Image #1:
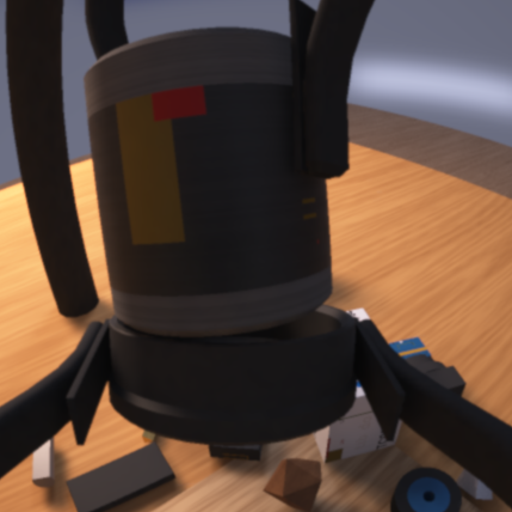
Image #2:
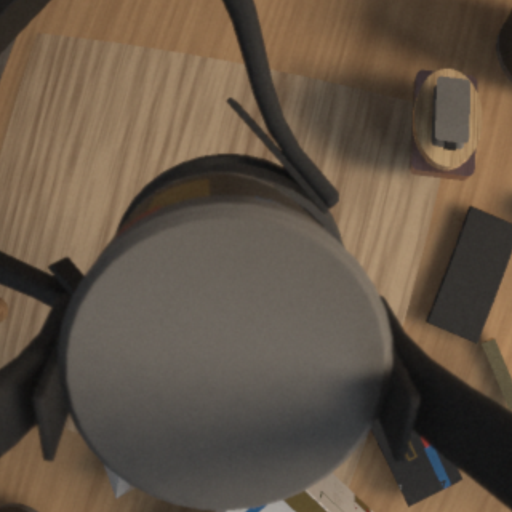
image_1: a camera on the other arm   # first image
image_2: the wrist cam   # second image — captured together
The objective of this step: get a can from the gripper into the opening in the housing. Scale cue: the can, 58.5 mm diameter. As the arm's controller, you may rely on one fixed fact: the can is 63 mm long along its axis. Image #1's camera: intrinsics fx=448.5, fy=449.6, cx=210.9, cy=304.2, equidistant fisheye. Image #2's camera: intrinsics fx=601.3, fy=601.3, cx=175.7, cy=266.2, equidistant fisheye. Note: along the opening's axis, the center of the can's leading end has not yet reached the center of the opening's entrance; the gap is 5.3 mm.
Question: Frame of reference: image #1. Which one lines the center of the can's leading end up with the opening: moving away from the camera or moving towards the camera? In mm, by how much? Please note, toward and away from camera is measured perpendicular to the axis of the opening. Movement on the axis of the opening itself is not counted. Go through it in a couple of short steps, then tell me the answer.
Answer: Image #1: leading end at (223, 300), opening at (232, 314)
Image #2: leading end at (218, 280), opening at (230, 298)
Let g be the gap along the axis, d the offset away from image #1's camera, and s the offset to the right in image #1
s ≈ -2.5 mm
In image #1 it looks 3.6 mm out along the axis: 0.98 g + 0.19 d = 3.6
In image #2 it looks -5.2 mm out along the axis: 0.43 g + 0.74 d + 0.52 s = -5.2
Solving: g = 5.3 mm, d = -8.3 mm
Answer: Away, 8.3 mm
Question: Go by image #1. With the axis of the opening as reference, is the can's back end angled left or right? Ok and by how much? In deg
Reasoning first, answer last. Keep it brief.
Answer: Leading end at (223, 300)
50 mm back along its center line: (203, 112)
If it were straight, that would be at (221, 115)
The difference has a component of 17.9 px left
At about 3.84 px/mm, that's 17.9 / 3.84 = 4.7 mm
Its back end leans asin(4.7 / 50) = 5° that way, so its leading end points right
Answer: Left, 5 degrees
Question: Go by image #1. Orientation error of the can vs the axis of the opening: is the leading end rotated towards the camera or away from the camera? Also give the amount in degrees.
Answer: Away, 6 degrees
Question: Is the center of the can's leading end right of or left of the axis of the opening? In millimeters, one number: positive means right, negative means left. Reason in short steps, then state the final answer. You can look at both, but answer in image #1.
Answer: Leading end at (223, 300), opening at (232, 314)
Gap along the axis ≈ 5.3 mm
Pushed straight in, it lands at (223, 320)
Its miss has a component of 8.9 px left
Scale that way ≈ 3.57 px/mm
Offset = 8.9 / 3.57 = 2.5 mm
Answer: -2.5
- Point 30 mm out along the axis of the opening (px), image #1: (231, 209)
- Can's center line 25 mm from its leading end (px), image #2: (220, 308)
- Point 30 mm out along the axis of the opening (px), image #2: (235, 352)
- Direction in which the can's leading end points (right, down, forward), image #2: [0.04, -0.24, 0.97]
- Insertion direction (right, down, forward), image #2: [0.04, -0.38, 0.92]
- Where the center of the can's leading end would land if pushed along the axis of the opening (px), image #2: (217, 272)
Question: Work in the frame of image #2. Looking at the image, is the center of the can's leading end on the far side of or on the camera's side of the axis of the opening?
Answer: Camera's side
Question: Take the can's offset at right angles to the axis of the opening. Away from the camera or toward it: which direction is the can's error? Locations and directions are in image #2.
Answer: Toward the camera.
